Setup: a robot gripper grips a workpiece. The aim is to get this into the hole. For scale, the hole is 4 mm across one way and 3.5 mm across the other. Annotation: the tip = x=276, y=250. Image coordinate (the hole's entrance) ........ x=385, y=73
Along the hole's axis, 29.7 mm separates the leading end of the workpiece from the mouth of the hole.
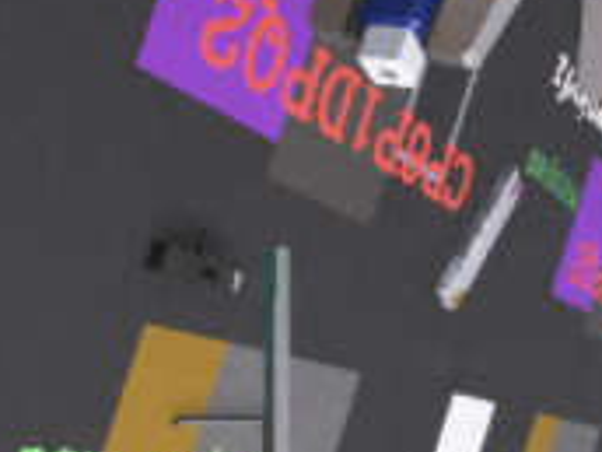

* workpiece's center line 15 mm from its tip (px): x=276, y=351
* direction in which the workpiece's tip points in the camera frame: [-0.03, -0.92, 0.39]
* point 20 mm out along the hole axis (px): x=345, y=199
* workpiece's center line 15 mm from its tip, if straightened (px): x=242, y=351
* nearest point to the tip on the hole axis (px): x=324, y=262
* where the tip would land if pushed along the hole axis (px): x=339, y=63
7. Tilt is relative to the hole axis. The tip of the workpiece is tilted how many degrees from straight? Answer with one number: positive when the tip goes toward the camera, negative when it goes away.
-12°
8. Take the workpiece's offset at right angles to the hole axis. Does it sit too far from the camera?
Yes.
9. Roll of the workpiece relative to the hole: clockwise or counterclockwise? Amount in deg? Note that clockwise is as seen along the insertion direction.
Can't tell exactly from this view: probably between 36° clockwise and 25° counterclockwise. I'd look again from closer, or from another side.
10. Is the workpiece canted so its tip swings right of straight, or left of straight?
Left
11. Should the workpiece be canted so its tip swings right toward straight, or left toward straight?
Right
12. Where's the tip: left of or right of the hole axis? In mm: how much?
7 mm left
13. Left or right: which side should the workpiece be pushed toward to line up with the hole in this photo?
right
